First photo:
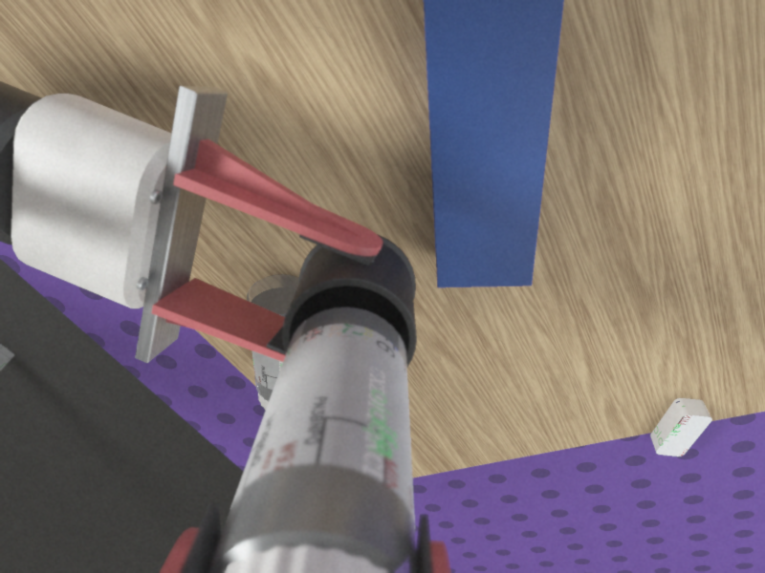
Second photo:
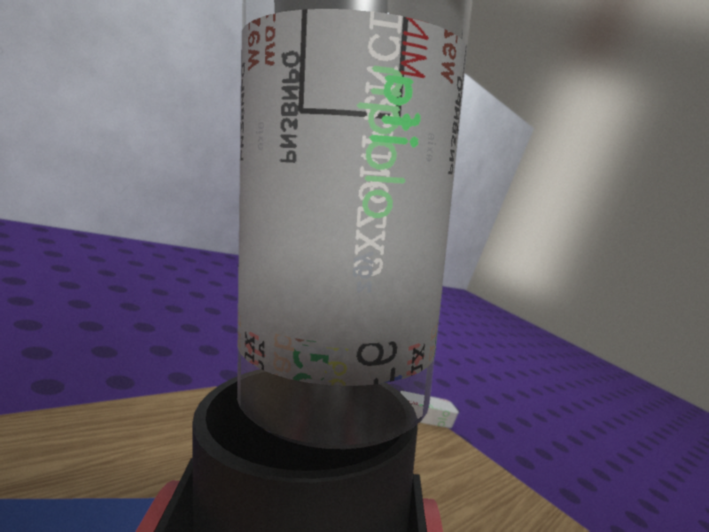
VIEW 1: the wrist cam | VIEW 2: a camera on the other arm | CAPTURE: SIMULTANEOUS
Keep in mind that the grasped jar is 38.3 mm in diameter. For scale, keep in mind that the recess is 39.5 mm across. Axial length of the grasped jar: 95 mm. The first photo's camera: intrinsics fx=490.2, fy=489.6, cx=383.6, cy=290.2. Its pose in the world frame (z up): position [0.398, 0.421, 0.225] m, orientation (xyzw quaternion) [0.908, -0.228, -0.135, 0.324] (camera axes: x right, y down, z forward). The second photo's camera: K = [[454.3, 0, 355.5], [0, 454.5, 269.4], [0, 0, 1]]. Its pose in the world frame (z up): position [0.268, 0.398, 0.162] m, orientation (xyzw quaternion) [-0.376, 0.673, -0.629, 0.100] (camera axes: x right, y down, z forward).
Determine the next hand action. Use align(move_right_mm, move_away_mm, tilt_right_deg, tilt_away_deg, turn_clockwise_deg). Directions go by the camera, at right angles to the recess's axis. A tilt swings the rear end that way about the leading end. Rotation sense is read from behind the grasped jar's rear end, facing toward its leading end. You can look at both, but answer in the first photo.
align(-0.3, -5.1, 0, 0, 0)
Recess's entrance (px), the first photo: (349, 340)
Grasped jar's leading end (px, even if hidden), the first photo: (347, 356)
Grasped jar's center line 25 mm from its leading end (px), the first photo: (340, 405)
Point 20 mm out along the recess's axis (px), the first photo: (344, 376)
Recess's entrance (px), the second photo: (308, 408)
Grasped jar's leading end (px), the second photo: (333, 399)
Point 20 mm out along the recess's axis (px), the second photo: (312, 313)
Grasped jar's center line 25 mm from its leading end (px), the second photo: (341, 279)
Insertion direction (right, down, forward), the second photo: [-0.06, 0.98, 0.20]
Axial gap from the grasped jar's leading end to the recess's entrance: 1.7 mm
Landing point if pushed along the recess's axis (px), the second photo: (333, 407)
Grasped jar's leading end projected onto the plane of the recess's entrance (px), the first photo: (348, 353)
